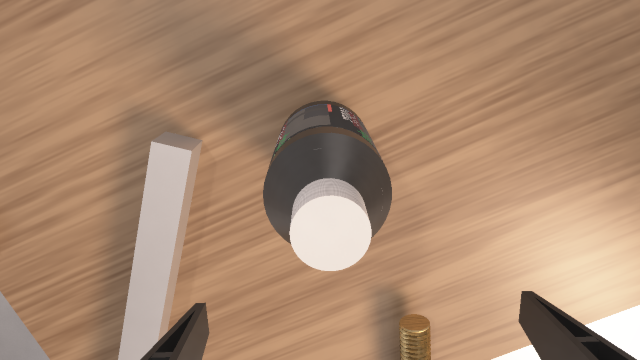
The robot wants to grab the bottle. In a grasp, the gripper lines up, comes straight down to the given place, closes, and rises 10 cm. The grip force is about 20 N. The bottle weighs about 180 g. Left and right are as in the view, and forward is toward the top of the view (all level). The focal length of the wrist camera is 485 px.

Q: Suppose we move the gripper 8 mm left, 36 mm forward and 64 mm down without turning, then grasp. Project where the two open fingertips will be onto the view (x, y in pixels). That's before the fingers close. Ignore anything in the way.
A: (216, 131) and (440, 122)

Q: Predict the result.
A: The fingers miss it, and close on air.
